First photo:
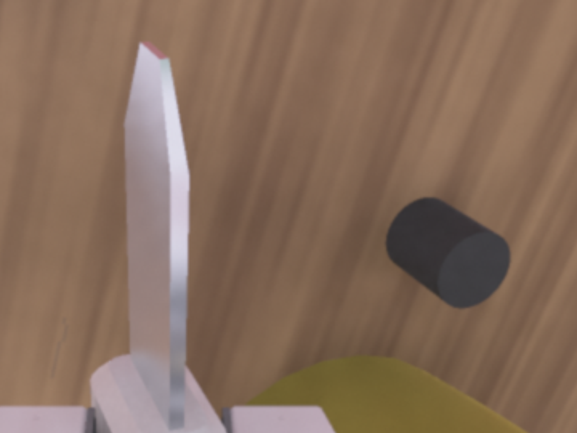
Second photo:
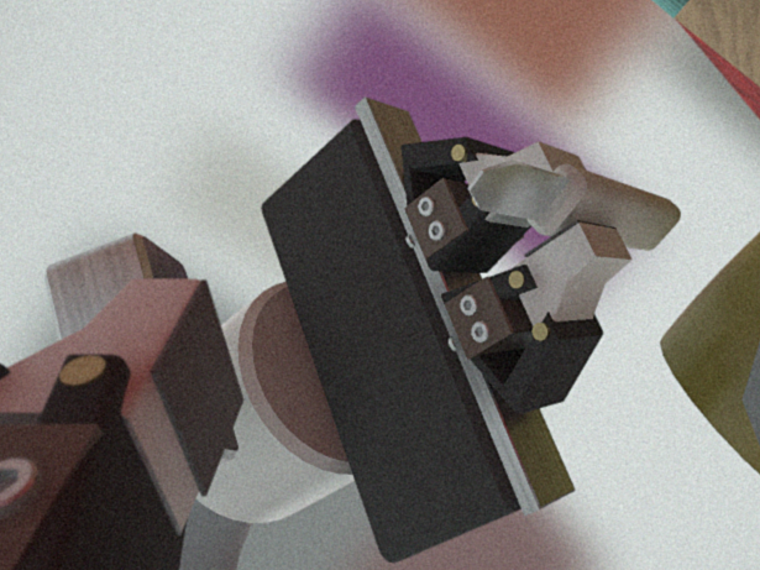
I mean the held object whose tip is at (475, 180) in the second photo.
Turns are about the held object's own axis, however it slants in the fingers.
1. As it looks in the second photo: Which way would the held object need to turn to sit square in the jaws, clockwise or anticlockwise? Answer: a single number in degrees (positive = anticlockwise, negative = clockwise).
-18
